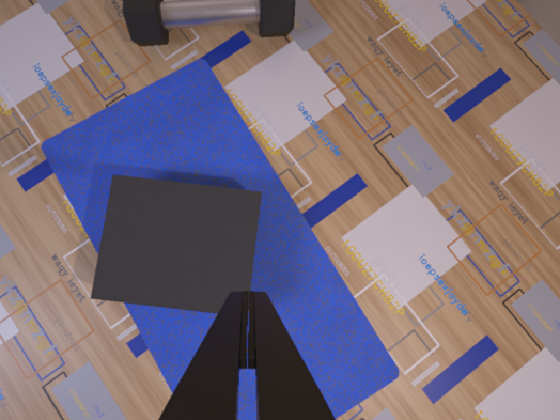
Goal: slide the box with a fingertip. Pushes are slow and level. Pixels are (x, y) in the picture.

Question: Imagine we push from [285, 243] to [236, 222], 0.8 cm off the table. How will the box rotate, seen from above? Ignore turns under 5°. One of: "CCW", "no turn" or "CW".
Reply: CCW
